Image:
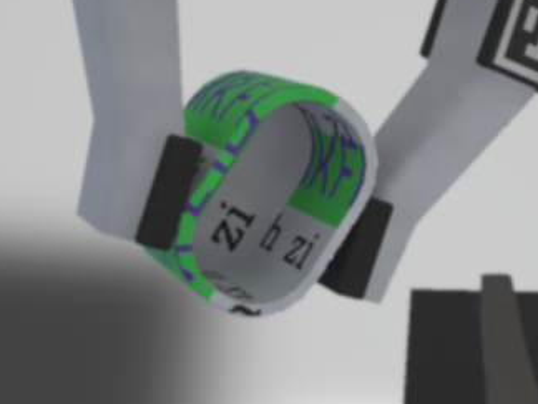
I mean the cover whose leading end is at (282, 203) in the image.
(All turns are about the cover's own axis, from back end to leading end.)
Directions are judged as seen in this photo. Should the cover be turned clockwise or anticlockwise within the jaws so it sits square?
anticlockwise
